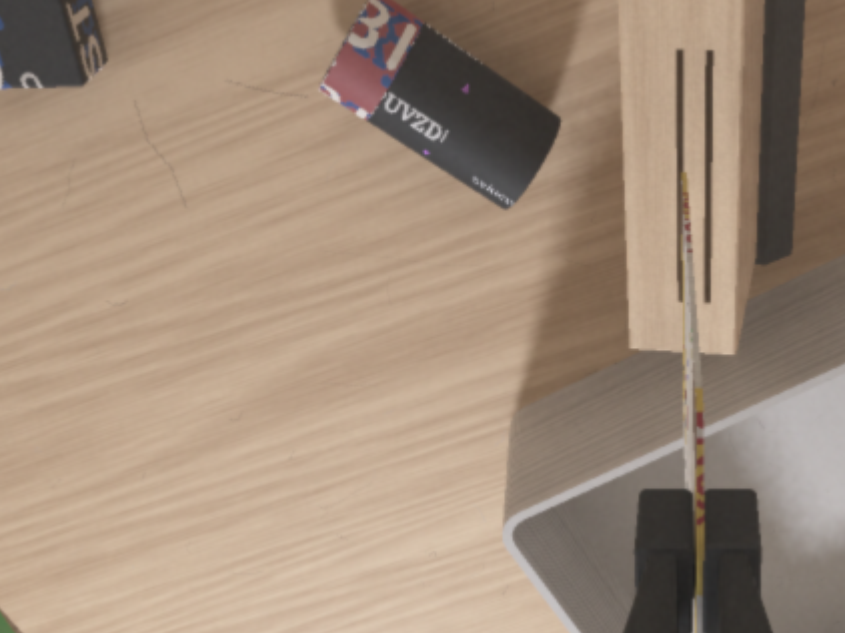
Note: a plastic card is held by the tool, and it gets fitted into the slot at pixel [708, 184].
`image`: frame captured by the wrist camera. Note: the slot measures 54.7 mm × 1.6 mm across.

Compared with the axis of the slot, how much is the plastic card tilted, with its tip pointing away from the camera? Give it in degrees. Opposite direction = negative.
4
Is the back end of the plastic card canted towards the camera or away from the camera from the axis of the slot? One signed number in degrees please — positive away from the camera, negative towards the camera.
-4
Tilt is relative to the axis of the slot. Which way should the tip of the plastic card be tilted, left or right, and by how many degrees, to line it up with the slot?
Right, 8 degrees
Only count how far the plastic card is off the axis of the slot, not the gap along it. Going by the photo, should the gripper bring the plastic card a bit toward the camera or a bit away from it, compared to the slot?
A bit toward the camera, 9 mm.
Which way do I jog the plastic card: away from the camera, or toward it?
toward
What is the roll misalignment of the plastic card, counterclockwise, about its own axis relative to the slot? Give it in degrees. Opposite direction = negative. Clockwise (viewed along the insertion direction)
0
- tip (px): (685, 313)
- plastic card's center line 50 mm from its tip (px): (692, 450)
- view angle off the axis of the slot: 22°
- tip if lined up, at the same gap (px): (683, 267)
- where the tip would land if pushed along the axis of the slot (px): (709, 226)
